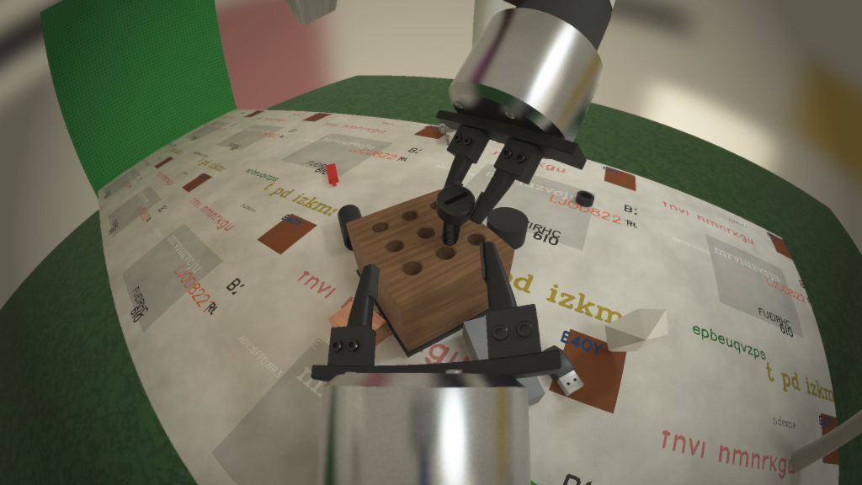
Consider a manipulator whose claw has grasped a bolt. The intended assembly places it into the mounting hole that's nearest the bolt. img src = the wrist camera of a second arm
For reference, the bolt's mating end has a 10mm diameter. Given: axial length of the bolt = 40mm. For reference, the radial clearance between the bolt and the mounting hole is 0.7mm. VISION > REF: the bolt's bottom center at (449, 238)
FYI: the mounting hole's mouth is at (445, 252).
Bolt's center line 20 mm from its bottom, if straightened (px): (449, 211)
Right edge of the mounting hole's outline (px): (455, 251)
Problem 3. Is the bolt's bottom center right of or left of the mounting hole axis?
Right
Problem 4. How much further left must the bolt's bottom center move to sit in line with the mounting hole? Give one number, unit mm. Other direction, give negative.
2.4
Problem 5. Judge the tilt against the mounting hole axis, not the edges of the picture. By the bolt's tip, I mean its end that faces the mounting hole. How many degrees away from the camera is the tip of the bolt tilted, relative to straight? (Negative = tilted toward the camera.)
20°
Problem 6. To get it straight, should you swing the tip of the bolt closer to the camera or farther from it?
closer
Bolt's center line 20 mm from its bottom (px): (452, 220)
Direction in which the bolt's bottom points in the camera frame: [-0.03, 0.48, 0.88]
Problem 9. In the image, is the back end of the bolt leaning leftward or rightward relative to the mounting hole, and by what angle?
Rightward, 5°
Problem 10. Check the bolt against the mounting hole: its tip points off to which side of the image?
Left
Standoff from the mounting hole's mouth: 4.1 mm
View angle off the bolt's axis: 30 degrees
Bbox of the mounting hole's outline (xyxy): [435, 245, 455, 258]
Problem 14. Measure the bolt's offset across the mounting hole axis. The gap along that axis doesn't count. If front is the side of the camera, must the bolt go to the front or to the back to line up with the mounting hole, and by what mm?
To the front, 7.2 mm.
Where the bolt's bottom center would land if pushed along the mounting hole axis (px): (449, 244)
